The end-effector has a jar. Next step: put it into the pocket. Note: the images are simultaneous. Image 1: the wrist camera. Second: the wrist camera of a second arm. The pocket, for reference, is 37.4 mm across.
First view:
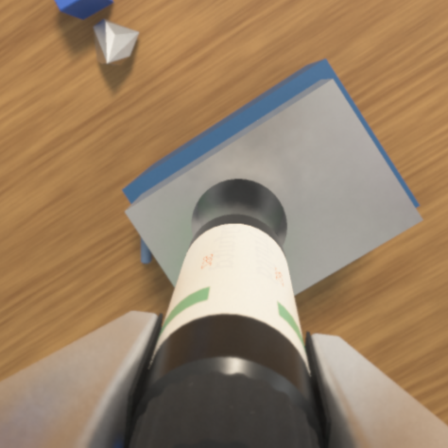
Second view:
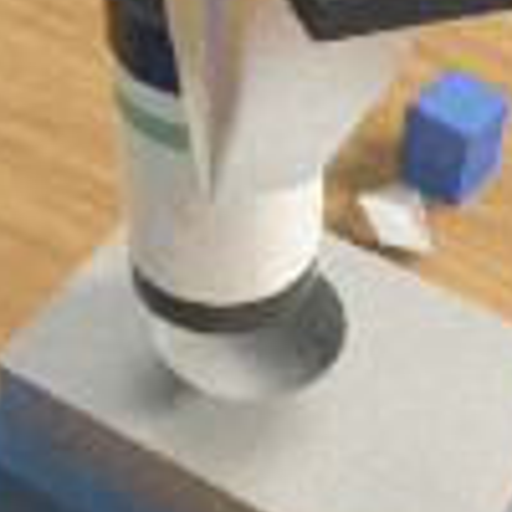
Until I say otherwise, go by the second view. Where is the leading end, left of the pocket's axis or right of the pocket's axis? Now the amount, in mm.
left, 5.2 mm

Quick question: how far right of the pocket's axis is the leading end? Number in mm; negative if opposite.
-5.2

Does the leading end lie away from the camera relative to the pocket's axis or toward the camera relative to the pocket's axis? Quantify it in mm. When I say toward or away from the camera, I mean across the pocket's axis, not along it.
toward, 1.9 mm

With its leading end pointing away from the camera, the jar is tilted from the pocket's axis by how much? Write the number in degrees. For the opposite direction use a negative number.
1

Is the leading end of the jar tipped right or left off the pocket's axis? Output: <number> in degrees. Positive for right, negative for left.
2
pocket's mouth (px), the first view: x=238, y=225
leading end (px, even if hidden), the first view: x=236, y=258
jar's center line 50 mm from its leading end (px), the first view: x=229, y=367
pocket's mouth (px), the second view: x=249, y=321
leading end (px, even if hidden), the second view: x=223, y=268
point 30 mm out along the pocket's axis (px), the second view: x=254, y=211
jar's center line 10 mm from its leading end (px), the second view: x=222, y=231
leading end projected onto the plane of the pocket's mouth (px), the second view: x=222, y=328
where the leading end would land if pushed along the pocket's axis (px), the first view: x=237, y=239

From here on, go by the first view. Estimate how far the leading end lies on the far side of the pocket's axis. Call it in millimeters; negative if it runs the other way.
5.6

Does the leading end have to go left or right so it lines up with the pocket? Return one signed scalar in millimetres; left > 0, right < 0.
-0.1
